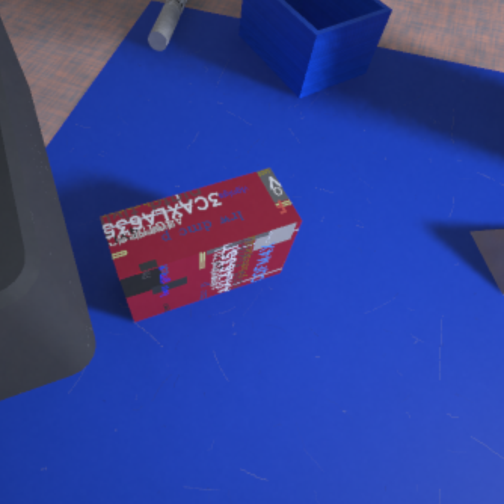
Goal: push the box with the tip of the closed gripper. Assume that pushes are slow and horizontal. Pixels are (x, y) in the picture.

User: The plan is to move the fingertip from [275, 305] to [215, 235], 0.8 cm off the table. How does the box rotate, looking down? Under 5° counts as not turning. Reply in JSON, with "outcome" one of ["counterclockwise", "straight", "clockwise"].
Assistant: {"outcome": "counterclockwise"}
